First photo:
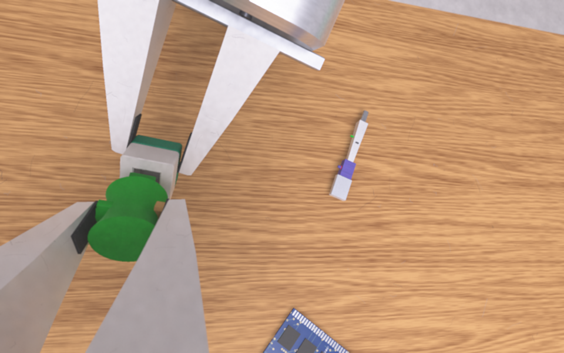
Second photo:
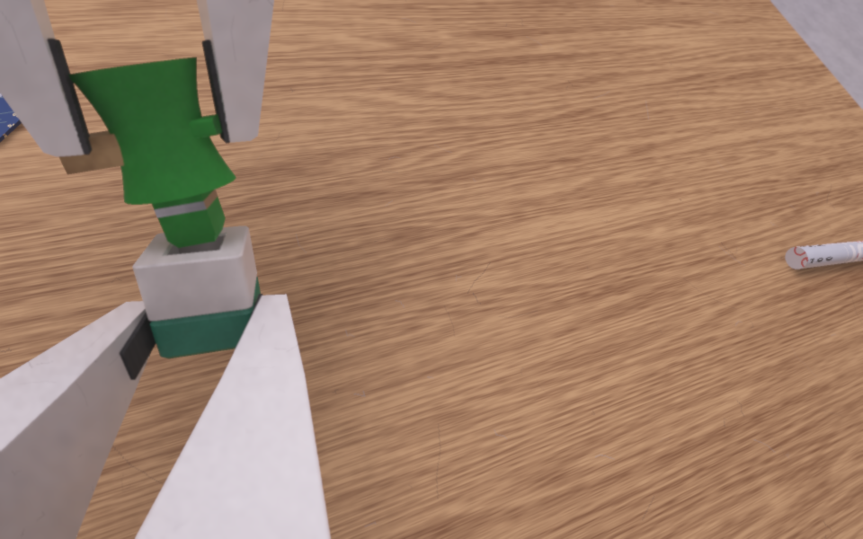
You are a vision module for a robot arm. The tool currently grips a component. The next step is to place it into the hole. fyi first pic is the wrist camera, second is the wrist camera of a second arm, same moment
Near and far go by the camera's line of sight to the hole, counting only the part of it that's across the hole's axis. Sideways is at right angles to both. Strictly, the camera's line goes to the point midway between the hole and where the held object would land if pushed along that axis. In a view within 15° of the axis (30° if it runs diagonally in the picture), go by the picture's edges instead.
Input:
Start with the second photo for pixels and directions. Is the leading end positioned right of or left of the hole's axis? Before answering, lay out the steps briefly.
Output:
Leading end at x=201, y=238, hole at x=196, y=243
Gap along the axis ≈ 1.3 mm
Pushed straight in, it lands at x=202, y=243
Its miss has a component of 6.4 px right
Scale that way ≈ 4.78 px/mm
Offset = 6.4 / 4.78 = 1.3 mm
Answer: right
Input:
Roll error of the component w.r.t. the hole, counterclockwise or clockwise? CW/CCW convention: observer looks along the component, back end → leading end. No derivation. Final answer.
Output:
clockwise
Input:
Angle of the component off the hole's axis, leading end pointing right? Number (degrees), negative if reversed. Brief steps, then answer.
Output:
Leading end at x=201, y=238
30 mm back along its center line: x=148, y=101
If it were straight, that would be at x=169, y=100
The difference has a component of 21.0 px left
At about 5.6 px/mm, that's 21.0 / 5.6 = 3.8 mm
Its back end leans asin(3.8 / 30) = 7° that way, so its leading end points right
Answer: 7
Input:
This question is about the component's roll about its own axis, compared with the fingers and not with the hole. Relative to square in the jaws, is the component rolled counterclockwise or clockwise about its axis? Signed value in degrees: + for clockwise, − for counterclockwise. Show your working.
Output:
Across its leading end, its midline runs from x=183, y=241 to x=218, y=235
Square in the fingers, that would run from x=183, y=243 to x=219, y=233
So it's rolled about 20° clockwise
Answer: 20
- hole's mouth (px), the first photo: x=146, y=181
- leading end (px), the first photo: x=141, y=181
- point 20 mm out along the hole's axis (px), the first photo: x=132, y=208
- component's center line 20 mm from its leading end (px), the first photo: x=134, y=209
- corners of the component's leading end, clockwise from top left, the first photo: x=133, y=172, x=153, y=176, x=149, y=190, x=130, y=187
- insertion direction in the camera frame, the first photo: [-0.12, -0.51, 0.85]
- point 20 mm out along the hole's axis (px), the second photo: x=175, y=156
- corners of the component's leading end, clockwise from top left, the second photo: x=188, y=235, x=222, y=229, x=214, y=241, x=178, y=248
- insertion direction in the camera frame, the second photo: [0.01, 0.91, 0.42]
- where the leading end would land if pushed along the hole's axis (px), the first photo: x=142, y=180
